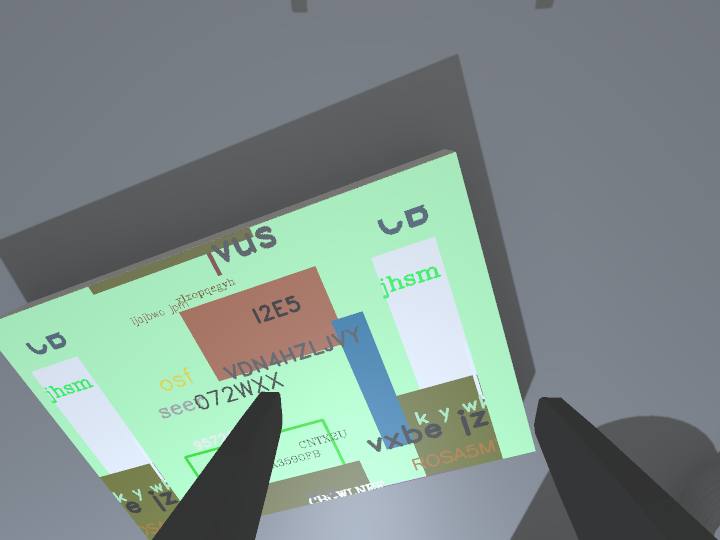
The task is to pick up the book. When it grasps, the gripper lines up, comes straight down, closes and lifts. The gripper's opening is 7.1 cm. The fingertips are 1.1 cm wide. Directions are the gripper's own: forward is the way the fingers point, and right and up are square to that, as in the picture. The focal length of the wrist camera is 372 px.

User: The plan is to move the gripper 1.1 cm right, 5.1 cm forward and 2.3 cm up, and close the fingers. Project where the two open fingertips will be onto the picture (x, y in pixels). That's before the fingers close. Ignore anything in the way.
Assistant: (336, 269) and (520, 271)

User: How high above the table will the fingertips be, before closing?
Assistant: 2.8 cm

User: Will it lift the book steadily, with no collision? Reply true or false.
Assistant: false

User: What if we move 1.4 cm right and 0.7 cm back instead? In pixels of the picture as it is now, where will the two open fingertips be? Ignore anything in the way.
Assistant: (329, 424) and (602, 430)

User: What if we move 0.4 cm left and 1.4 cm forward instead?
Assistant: (279, 376) and (505, 380)

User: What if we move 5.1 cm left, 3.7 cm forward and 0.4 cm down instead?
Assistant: (173, 346) and (358, 349)

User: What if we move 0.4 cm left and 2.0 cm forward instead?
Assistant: (282, 365) and (497, 369)
